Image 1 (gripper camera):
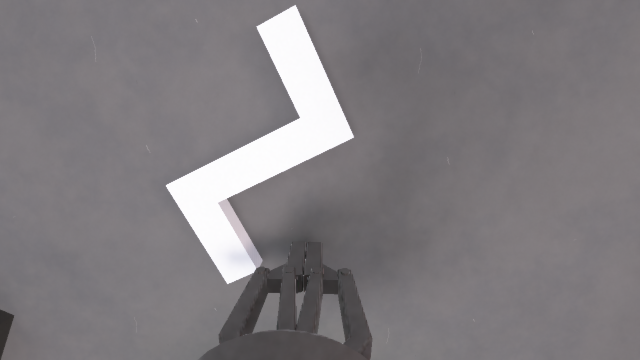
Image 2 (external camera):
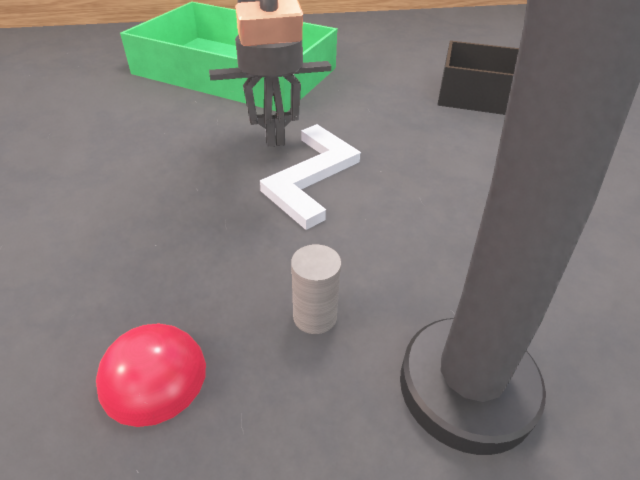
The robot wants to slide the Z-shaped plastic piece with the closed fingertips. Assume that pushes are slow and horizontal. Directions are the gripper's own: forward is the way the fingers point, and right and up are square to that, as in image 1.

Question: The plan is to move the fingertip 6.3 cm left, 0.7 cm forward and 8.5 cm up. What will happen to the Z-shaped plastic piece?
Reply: It slides, and turns clockwise by about 30° (seen from above).
